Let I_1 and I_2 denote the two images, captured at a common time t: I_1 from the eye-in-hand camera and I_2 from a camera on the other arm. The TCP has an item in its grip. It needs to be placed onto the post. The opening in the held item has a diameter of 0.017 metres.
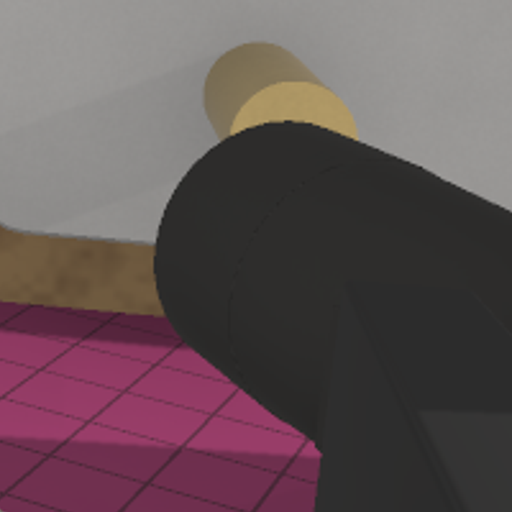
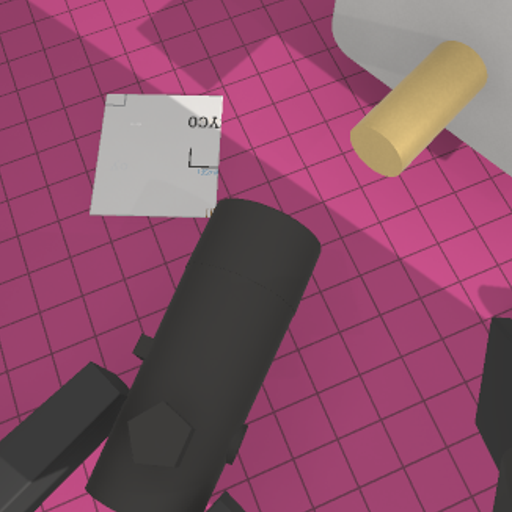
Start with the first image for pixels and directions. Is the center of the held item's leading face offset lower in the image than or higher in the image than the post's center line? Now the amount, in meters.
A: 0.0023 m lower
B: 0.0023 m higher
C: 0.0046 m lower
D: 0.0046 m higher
C

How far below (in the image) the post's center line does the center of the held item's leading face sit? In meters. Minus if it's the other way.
0.0046

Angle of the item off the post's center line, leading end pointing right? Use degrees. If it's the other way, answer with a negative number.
-20

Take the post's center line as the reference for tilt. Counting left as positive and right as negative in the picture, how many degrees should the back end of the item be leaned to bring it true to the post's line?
20°

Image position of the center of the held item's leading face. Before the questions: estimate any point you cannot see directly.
(272, 247)

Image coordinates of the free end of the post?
(293, 143)

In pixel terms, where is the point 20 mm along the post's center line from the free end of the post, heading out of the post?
(321, 181)

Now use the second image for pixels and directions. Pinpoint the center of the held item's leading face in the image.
(268, 229)

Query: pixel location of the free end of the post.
(375, 151)

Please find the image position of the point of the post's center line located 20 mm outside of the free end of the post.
(320, 207)

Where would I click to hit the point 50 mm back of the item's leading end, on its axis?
(175, 431)

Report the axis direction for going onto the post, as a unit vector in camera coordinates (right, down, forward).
[0.69, -0.68, 0.24]

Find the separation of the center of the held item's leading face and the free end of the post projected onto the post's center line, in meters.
0.0308 m

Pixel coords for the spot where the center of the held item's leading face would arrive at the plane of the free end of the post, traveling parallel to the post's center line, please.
(352, 146)

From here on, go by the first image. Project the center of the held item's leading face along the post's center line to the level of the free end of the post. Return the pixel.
(237, 177)
